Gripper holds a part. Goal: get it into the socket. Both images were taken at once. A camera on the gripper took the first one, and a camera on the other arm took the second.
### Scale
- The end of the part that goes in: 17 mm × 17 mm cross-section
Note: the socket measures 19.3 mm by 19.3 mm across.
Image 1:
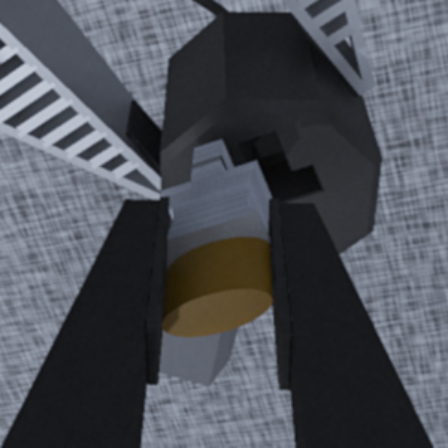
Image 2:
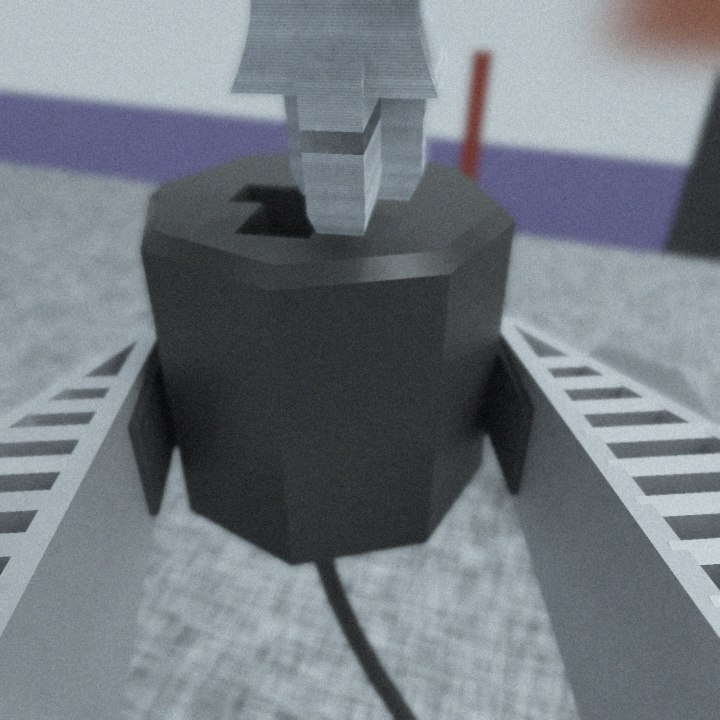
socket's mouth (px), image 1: [269, 170]
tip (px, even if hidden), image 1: [221, 169]
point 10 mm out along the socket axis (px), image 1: [272, 197]
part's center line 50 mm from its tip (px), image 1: [216, 306]
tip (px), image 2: [351, 207]
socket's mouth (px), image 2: [292, 209]
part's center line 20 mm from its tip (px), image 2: [343, 35]
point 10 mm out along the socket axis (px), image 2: [288, 136]
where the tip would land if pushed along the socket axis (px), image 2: [351, 231]
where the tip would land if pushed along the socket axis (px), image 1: [221, 161]

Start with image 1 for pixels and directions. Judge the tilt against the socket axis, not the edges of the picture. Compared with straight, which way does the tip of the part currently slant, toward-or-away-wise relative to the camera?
Away from the camera

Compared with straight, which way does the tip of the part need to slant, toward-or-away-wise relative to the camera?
Toward the camera

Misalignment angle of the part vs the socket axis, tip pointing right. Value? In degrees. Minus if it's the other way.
1

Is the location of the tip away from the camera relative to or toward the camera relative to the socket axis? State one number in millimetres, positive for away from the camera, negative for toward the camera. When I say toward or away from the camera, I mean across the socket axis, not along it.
-3.5

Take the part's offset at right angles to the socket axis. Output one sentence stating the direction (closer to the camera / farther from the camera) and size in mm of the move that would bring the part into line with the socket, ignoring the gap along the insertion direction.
Move it 3.5 mm farther from the camera.
